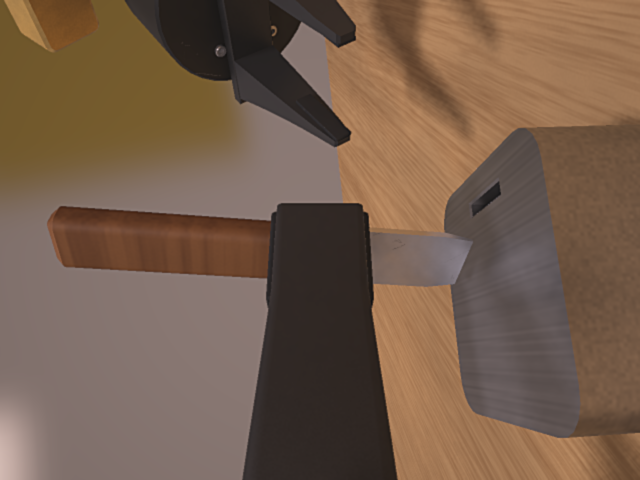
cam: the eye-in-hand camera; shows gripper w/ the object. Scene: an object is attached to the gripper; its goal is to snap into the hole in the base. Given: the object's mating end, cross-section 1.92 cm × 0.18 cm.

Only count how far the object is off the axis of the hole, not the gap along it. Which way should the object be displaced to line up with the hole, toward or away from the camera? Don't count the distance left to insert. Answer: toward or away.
toward
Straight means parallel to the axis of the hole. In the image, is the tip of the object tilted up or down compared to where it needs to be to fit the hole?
down
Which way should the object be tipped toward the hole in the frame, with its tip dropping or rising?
rising
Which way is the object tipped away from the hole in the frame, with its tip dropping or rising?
dropping
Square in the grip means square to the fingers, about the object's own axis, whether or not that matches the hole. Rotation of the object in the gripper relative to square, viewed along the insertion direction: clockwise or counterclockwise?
Counterclockwise
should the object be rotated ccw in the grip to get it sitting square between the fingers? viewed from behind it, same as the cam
no
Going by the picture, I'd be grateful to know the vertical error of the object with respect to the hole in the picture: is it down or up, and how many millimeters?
Down, 16.8 mm
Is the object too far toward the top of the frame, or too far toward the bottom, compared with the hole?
Too far toward the bottom
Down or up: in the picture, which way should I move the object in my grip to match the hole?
up
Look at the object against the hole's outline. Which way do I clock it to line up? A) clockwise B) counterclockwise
A
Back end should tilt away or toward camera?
away
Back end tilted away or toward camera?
toward
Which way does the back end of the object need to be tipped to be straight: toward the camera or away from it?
The back end needs to be tipped away from the camera.
